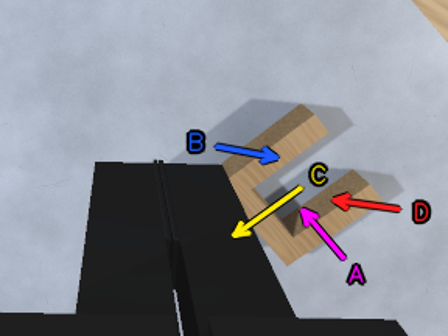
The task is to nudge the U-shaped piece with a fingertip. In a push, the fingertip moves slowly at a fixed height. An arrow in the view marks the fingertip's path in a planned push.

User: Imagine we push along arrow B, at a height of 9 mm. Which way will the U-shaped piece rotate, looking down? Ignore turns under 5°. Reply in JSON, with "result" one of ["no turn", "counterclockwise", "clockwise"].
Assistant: {"result": "clockwise"}
